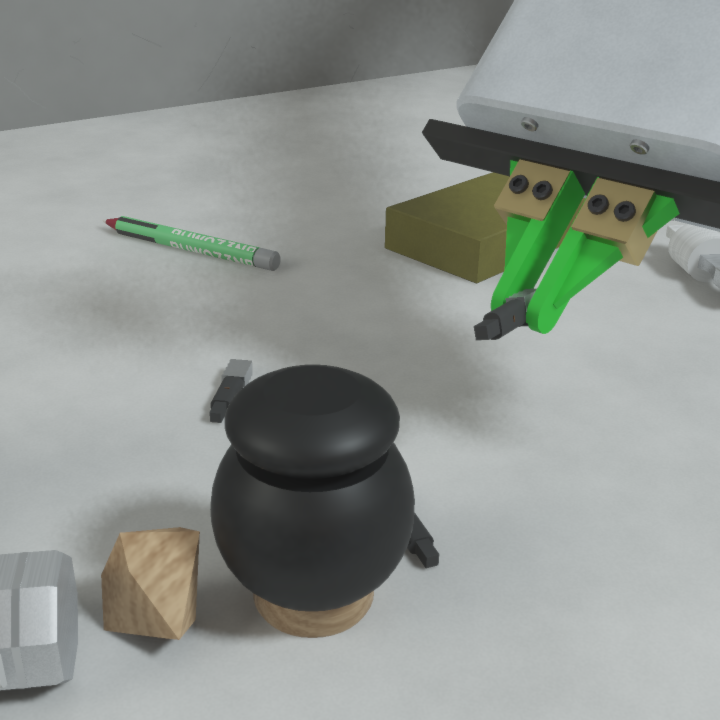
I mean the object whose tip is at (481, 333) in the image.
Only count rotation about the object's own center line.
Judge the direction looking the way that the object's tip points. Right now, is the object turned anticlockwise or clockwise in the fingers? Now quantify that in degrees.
Clockwise, 19°

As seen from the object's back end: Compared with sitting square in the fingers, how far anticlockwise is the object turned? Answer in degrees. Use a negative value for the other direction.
-19

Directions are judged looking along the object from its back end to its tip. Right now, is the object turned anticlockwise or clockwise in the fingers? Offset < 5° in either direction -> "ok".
Clockwise

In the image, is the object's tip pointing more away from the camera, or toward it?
Toward
